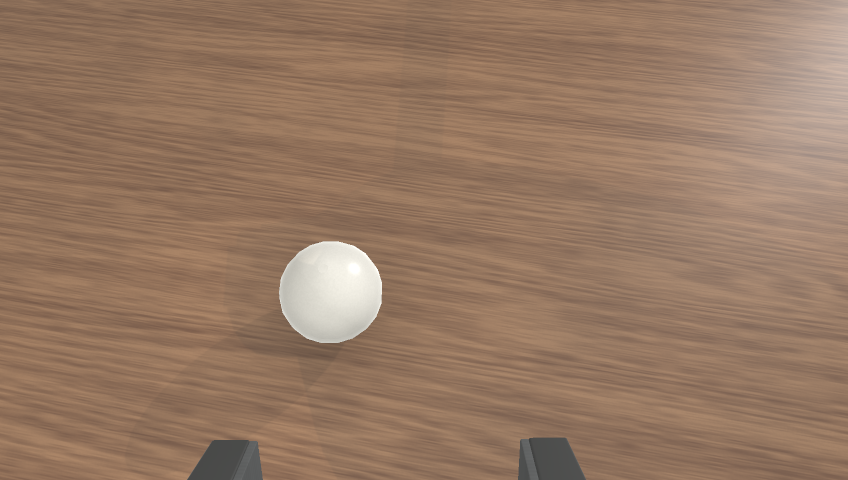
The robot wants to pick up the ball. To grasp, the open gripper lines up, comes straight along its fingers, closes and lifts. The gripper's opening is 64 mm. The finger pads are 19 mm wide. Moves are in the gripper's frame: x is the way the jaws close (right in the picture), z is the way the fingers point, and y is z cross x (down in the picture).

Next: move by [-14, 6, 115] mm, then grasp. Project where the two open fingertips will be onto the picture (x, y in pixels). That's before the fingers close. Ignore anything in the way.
[302, 295] and [446, 293]

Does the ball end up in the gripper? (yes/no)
no

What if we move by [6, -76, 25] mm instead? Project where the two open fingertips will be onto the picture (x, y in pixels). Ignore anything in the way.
[279, 152] and [539, 149]

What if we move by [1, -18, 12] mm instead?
[272, 381] and [519, 379]

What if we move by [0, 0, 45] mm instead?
[300, 371] and [496, 369]

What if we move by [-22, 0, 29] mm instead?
[215, 401] and [429, 399]

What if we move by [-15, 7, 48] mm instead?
[260, 384] and [451, 382]

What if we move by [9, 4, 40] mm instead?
[325, 391] and [525, 390]

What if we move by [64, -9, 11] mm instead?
[511, 410] and [756, 408]
